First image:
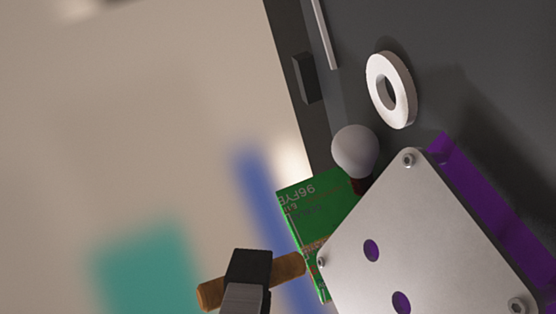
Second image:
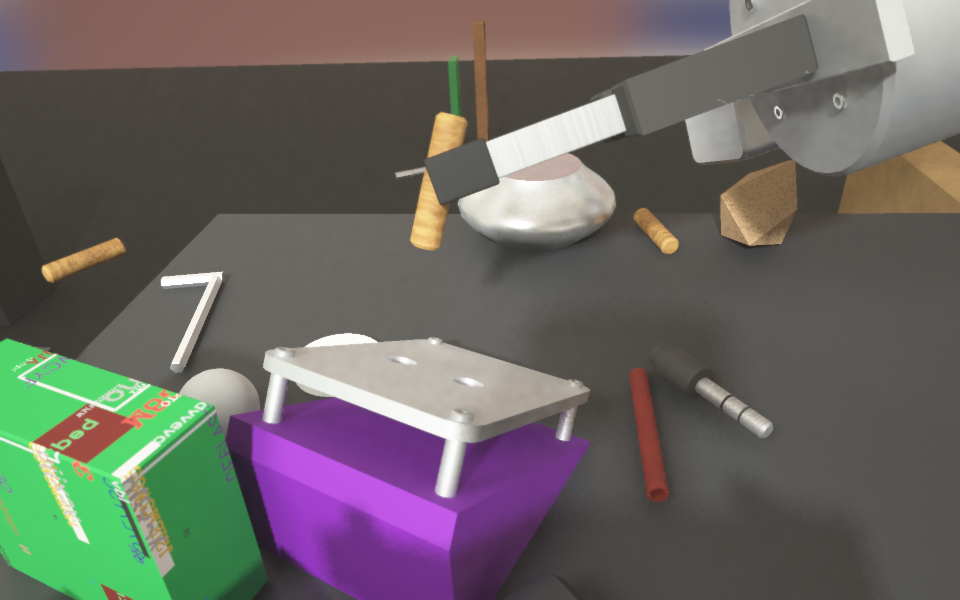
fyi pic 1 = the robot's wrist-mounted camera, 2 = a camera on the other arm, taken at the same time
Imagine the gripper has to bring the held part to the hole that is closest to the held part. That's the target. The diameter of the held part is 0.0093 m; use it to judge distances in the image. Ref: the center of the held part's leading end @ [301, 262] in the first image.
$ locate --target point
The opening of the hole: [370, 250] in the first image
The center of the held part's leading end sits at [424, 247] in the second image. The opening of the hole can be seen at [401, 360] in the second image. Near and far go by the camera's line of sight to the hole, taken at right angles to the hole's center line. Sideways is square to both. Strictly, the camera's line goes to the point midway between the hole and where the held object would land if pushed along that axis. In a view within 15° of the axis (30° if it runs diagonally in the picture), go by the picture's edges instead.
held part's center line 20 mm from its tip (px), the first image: [253, 280]
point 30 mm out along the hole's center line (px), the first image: [312, 263]
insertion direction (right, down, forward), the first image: [0.87, -0.04, 0.48]
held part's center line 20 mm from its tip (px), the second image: [438, 181]
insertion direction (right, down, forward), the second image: [-0.21, 0.97, 0.09]
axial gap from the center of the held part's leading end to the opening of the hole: 35 mm
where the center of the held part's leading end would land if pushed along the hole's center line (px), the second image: [401, 359]
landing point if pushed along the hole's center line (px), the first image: [371, 247]
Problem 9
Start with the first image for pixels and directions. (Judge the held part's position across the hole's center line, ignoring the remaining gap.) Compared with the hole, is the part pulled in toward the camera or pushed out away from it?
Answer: Pulled in
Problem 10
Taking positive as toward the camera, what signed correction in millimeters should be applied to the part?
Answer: -1 mm
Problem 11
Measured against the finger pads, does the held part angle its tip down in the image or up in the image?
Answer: up
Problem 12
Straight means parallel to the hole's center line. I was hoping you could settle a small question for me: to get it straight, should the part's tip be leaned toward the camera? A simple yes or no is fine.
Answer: No
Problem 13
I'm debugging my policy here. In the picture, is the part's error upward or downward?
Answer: Upward
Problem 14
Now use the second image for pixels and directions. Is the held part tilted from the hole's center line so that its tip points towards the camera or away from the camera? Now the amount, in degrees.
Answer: away, 8°
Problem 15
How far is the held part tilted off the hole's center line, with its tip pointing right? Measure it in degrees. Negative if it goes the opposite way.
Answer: 0
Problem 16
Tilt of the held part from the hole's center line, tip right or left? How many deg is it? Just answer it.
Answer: 0°
